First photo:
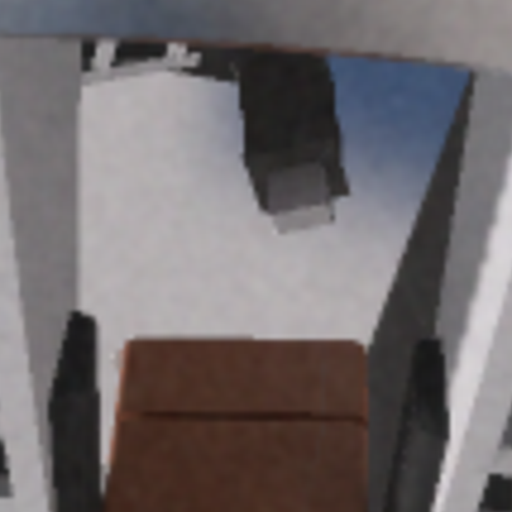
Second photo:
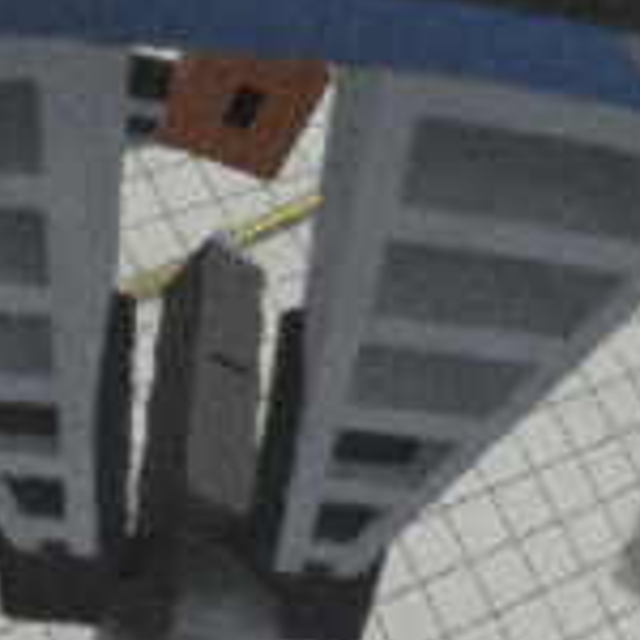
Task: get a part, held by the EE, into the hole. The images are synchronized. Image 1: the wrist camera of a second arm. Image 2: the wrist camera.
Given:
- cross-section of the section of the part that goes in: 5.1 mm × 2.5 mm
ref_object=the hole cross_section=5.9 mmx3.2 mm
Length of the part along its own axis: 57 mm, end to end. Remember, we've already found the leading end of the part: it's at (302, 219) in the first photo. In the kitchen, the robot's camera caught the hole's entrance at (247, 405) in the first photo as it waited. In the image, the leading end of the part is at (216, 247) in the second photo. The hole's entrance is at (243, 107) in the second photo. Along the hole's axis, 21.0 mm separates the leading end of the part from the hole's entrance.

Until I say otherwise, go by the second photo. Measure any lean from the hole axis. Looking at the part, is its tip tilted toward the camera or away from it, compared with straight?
away
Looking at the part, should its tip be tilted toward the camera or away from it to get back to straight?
toward
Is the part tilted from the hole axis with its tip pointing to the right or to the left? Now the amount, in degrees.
Left, 1°
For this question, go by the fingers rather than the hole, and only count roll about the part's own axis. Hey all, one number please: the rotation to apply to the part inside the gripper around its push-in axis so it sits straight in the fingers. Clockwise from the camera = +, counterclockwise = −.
-30°
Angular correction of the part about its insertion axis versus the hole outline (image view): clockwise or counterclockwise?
counterclockwise
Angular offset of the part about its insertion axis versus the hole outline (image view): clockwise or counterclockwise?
clockwise
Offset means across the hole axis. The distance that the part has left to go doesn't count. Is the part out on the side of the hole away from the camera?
Yes
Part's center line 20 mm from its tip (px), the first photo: (287, 82)
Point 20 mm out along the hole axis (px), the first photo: (259, 225)
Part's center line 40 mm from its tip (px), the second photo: (190, 550)
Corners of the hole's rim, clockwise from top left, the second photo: (240, 82), (267, 93), (247, 131), (220, 121)
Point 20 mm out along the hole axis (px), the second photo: (229, 216)
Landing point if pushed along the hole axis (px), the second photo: (232, 131)
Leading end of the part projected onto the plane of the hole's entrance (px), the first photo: (295, 407)
